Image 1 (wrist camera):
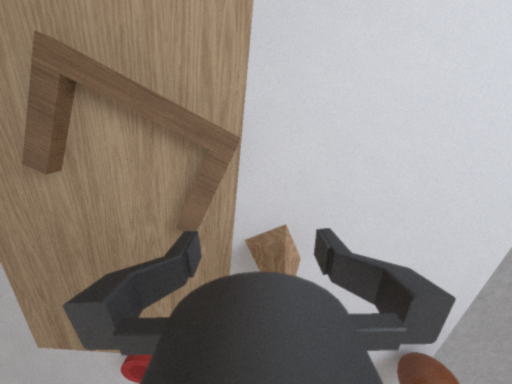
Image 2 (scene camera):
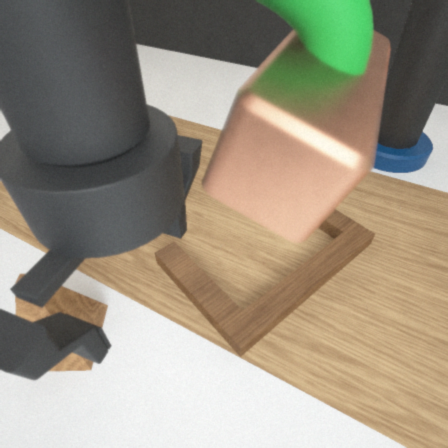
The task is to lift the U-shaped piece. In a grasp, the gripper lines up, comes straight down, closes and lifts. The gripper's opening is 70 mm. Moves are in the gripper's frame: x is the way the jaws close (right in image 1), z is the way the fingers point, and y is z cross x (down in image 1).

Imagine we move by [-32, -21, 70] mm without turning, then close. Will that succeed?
Yes

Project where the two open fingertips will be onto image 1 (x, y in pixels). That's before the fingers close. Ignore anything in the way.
[184, 179] and [259, 178]

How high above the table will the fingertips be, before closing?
7 mm

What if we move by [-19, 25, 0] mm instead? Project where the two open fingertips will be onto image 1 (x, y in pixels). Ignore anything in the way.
[176, 276] and [282, 274]

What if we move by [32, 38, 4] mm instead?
[254, 285] and [353, 283]

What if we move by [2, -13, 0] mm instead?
[200, 224] and [319, 222]

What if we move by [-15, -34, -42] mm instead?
[109, 236] and [317, 232]
